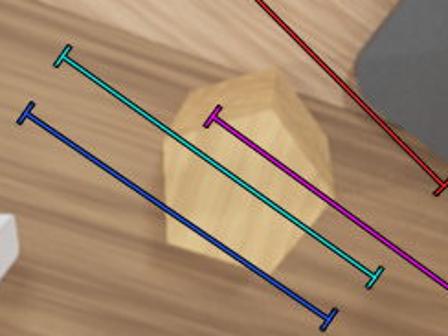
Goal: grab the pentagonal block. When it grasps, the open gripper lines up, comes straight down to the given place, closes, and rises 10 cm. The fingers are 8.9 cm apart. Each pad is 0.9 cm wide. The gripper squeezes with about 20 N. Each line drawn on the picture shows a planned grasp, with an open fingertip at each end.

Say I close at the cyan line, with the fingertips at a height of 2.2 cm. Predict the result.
It's held firmly, and lifts cleanly.
